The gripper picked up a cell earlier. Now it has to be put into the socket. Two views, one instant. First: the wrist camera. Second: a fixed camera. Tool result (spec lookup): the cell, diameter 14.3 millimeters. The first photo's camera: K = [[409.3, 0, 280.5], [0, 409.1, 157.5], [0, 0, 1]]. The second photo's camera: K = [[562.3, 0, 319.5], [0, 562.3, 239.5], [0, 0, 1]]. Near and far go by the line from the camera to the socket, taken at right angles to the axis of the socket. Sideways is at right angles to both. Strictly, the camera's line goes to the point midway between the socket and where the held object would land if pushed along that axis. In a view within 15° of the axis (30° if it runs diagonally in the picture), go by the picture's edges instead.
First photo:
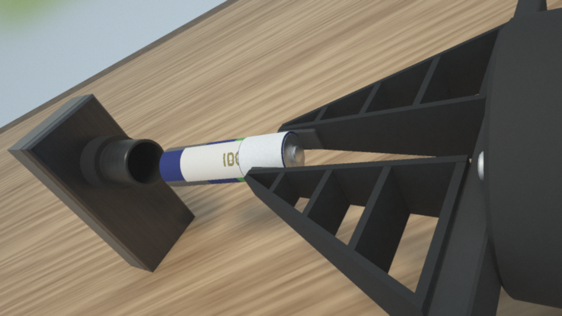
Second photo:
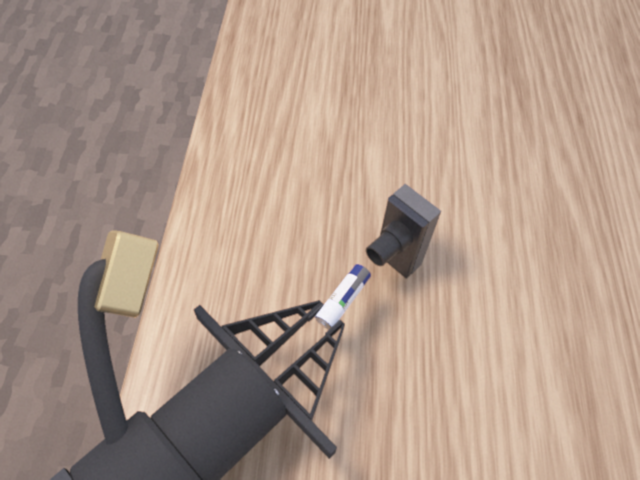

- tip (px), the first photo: [173, 167]
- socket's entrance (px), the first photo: [146, 162]
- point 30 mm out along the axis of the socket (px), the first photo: [198, 163]
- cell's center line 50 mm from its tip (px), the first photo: [294, 154]
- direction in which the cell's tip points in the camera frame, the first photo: [-0.86, 0.09, 0.51]
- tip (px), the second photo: [363, 270]
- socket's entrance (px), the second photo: [374, 256]
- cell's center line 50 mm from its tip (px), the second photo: [323, 323]
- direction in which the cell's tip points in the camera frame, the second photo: [0.58, -0.70, 0.41]
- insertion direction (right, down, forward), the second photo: [0.71, -0.59, 0.39]
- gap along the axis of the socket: 12.7 mm
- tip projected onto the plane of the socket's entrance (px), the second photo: [374, 260]
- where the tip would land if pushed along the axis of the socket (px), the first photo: [153, 166]
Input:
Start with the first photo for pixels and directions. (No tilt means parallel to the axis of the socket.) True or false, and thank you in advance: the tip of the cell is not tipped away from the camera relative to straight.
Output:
True
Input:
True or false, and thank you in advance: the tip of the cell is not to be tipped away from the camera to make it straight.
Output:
False
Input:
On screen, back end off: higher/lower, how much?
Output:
Higher, 5.3°
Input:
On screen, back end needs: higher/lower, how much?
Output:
Lower, 5.3°
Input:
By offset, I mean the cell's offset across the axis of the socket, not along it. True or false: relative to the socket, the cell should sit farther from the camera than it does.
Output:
False
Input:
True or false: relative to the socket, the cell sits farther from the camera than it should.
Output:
True
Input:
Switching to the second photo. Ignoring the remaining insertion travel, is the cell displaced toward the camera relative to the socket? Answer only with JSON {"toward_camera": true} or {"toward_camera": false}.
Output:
{"toward_camera": false}
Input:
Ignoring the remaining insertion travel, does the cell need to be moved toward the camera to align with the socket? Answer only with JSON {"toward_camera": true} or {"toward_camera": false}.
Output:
{"toward_camera": true}
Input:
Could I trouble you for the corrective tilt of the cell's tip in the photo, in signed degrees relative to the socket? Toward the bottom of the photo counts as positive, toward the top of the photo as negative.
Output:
+10.1°
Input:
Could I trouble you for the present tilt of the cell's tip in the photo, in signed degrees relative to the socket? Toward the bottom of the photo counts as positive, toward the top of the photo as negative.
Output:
-10.1°
